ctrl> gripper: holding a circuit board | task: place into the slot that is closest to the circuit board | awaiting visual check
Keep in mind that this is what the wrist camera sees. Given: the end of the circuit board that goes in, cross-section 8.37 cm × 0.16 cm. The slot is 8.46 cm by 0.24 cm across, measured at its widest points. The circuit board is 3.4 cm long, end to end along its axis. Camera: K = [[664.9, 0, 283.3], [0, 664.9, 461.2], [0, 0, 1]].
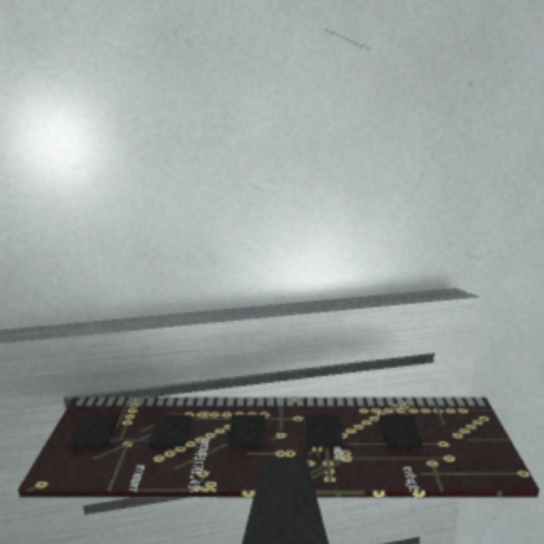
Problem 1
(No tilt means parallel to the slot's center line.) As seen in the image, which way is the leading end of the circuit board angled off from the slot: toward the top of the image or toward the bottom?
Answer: top
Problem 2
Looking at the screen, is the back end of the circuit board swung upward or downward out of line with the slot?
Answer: downward
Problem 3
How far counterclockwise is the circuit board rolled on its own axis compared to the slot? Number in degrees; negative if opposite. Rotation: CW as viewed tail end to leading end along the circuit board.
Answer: 0
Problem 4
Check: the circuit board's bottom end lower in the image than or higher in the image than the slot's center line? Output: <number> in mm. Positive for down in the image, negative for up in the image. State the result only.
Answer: 0.2
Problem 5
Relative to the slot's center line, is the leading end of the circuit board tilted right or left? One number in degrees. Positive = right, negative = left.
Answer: 17
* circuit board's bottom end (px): (279, 399)
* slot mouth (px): (262, 378)
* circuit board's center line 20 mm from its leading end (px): (279, 450)
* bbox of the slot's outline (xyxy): [69, 353, 430, 407]
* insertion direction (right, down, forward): [-0.29, -0.41, 0.86]
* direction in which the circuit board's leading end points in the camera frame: [0.00, -0.53, 0.85]
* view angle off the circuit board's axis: 27°
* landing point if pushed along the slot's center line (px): (262, 379)
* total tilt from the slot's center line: 18°
